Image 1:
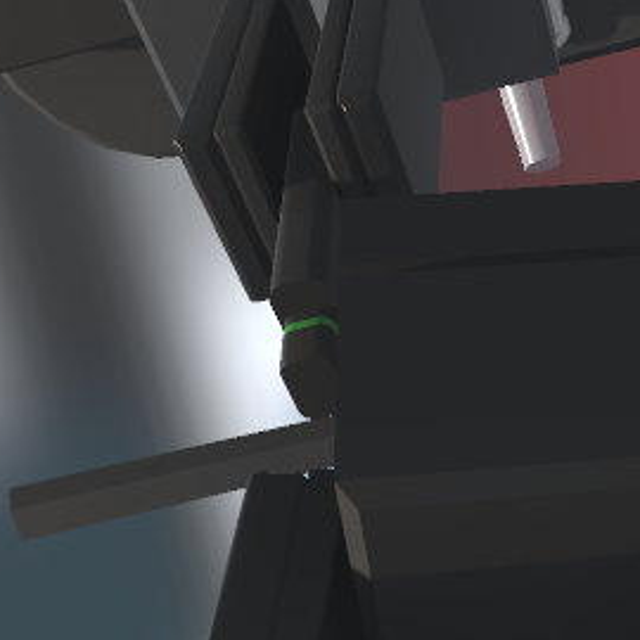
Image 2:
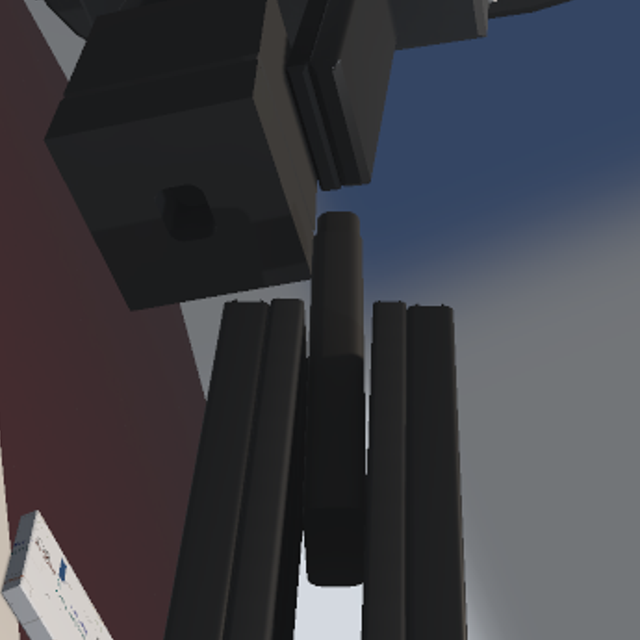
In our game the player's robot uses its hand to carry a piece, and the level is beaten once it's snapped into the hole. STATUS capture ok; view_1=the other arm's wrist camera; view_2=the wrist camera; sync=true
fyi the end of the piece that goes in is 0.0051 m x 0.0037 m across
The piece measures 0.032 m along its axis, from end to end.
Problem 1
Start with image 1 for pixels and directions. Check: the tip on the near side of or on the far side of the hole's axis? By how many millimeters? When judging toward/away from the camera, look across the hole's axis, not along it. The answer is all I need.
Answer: Far side, 6 mm

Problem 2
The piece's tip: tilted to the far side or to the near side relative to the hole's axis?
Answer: Near side

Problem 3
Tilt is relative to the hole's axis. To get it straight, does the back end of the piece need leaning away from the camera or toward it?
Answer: Toward the camera

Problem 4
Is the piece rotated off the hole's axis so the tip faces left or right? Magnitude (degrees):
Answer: Left, 1 degree

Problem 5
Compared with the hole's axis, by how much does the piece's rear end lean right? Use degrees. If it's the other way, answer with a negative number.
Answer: +1

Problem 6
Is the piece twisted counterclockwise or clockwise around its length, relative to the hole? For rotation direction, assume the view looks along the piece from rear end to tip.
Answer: Clockwise

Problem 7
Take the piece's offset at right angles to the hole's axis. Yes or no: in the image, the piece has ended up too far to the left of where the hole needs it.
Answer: Yes

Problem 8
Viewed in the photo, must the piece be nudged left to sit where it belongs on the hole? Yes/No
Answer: No
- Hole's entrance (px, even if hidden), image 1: (501, 320)
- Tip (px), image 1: (315, 388)
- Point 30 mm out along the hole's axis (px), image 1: (473, 86)
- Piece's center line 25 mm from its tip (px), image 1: (330, 198)
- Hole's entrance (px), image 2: (186, 213)
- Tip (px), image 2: (338, 232)
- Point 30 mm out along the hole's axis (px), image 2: (129, 487)
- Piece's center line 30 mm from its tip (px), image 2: (335, 524)
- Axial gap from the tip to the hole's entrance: 0 mm
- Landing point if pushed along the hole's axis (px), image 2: (338, 231)
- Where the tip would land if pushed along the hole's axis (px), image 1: (315, 391)

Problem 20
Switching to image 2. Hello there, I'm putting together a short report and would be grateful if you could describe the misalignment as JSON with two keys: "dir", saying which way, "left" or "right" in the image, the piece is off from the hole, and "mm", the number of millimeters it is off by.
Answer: {"dir": "right", "mm": 13}

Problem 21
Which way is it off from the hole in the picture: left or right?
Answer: Right
